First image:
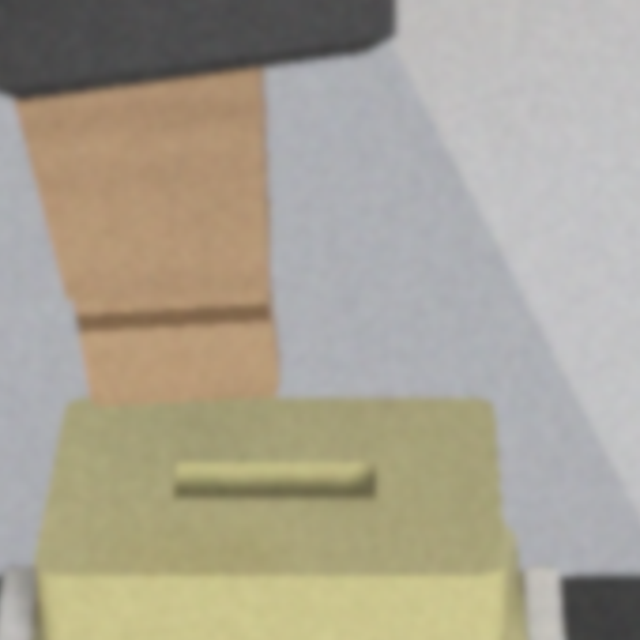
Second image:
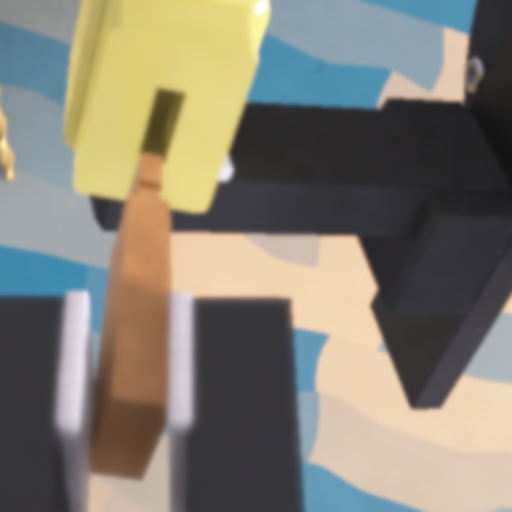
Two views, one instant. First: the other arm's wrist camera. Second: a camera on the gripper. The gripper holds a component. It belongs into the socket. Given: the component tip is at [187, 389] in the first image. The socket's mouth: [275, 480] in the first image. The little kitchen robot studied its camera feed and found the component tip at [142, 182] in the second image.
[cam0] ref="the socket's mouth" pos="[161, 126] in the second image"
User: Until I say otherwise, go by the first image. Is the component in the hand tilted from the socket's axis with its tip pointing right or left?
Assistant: Right

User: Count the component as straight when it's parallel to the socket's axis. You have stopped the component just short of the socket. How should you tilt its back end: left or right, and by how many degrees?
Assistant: Right, 4°

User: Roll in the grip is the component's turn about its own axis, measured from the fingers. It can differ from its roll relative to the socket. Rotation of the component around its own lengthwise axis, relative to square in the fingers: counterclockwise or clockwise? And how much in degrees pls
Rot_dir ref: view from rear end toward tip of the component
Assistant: 14 degrees clockwise

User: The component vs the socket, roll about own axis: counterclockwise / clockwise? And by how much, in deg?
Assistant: 1 degree clockwise

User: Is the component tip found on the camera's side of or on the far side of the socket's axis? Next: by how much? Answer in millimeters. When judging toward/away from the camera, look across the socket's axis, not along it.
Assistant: 1 mm to the far side
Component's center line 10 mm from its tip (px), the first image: [159, 200]
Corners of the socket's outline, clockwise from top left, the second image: [157, 87], [186, 92], [165, 164], [136, 159]
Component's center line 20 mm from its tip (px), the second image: [133, 334]
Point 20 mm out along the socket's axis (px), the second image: [159, 262]
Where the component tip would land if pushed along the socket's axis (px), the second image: [143, 154]
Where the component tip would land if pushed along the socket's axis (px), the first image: [192, 468]

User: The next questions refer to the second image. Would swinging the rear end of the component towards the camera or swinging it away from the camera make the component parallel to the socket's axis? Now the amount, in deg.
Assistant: 4 degrees towards

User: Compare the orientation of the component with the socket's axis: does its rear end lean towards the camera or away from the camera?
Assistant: Away
